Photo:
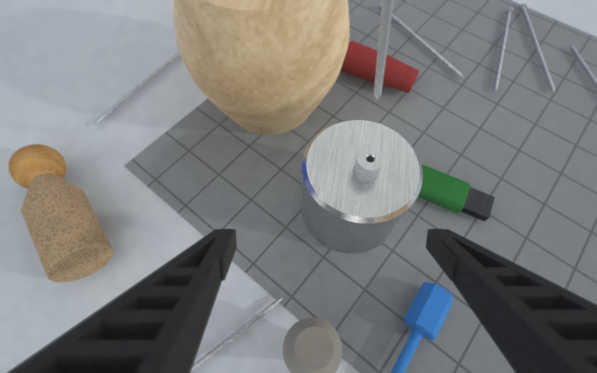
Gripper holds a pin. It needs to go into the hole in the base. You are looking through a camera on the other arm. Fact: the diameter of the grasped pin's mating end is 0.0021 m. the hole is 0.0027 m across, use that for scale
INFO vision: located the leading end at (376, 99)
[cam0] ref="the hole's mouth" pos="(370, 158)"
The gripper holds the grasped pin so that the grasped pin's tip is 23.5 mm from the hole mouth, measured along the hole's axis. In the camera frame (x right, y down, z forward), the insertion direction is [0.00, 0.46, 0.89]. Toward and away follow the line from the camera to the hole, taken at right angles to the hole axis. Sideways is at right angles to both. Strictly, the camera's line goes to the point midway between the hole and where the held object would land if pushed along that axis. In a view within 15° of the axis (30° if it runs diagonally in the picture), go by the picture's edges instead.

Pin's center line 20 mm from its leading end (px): (381, 57)
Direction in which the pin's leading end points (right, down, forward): [0.16, 0.25, 0.95]
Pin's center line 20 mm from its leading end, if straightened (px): (394, 42)
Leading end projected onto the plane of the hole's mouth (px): (362, 145)
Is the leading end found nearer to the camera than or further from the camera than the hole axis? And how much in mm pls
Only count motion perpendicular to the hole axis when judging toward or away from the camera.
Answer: Further, 4.3 mm
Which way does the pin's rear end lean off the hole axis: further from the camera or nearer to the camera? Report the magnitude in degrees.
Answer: Nearer, 15°
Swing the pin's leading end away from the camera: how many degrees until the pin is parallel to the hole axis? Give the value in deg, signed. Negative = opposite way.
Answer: -15
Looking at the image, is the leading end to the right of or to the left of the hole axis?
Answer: Left
